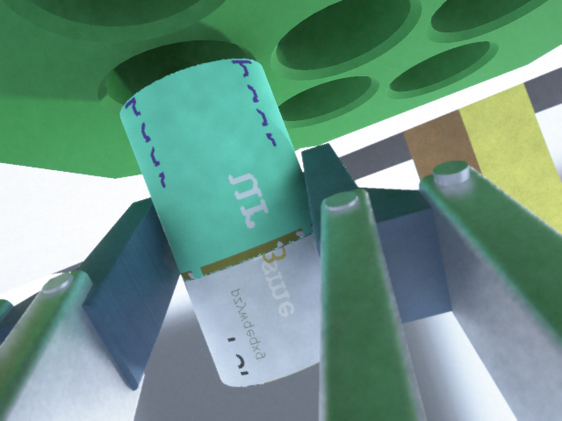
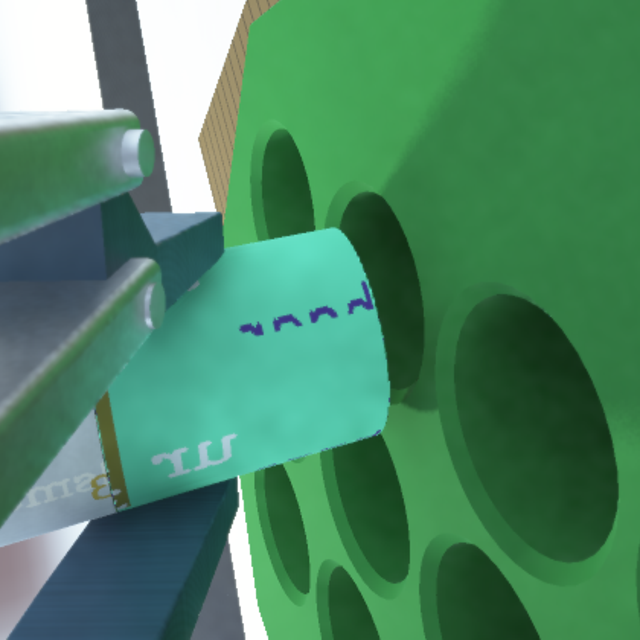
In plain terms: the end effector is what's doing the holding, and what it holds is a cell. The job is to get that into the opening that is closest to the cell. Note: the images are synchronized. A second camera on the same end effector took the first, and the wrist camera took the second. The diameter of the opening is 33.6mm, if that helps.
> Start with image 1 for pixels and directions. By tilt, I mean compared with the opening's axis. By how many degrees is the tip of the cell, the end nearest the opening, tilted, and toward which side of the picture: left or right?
5° to the left
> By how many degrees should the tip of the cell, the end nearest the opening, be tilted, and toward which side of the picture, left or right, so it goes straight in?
5° to the right
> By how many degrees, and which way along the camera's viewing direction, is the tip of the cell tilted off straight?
6° toward the camera
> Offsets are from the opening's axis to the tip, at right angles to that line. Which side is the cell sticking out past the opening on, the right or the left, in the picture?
right
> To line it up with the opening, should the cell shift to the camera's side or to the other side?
the other side
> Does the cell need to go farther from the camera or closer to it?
Farther from the camera, by 6 mm.
